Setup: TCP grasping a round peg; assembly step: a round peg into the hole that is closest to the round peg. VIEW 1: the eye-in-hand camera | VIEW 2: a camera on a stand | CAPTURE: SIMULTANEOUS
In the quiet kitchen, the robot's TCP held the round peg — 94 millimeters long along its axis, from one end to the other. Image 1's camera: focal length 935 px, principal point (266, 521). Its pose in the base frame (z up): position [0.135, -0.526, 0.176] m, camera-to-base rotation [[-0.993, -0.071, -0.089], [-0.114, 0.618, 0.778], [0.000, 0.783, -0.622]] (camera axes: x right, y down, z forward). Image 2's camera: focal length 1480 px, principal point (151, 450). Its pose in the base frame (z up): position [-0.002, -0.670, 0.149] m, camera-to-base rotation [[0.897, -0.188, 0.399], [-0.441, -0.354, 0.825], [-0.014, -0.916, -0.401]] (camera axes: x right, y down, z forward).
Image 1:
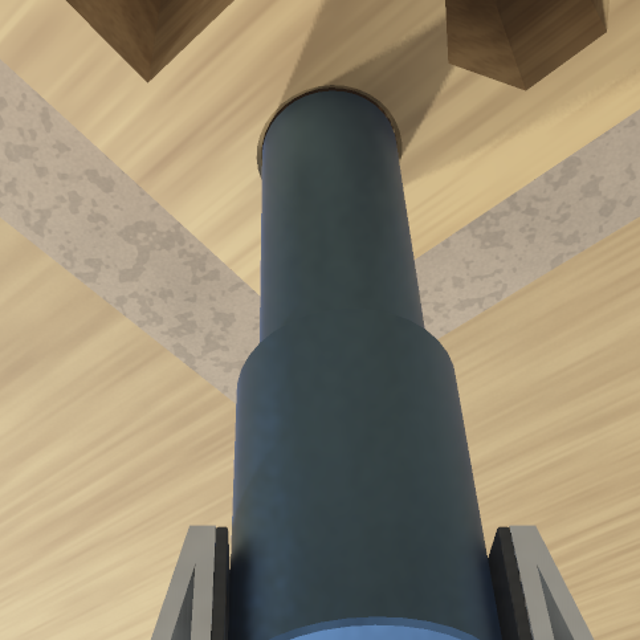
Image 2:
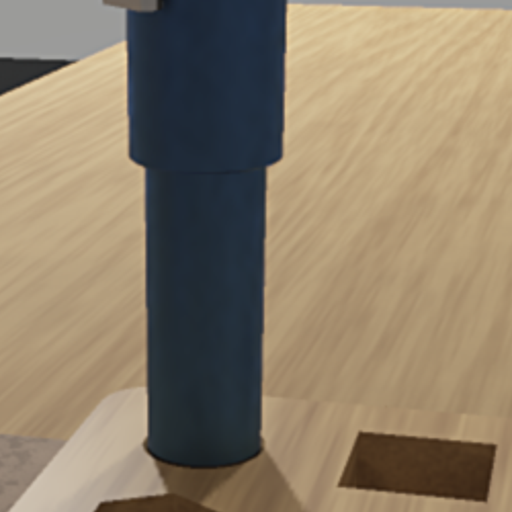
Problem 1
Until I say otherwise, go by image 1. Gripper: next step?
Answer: It's lined up and straight, so slide it straight in.
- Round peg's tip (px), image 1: (329, 156)
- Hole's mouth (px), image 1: (329, 156)
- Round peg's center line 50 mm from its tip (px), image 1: (344, 375)
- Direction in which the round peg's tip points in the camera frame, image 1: [0.00, -0.78, 0.62]
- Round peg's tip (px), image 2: (204, 442)
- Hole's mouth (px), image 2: (204, 443)
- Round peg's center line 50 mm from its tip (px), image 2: (205, 175)
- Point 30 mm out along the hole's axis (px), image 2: (204, 288)
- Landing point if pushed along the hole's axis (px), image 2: (204, 443)
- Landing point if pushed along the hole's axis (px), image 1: (329, 156)

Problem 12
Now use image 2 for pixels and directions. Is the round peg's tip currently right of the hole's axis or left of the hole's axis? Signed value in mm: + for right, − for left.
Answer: 0.1
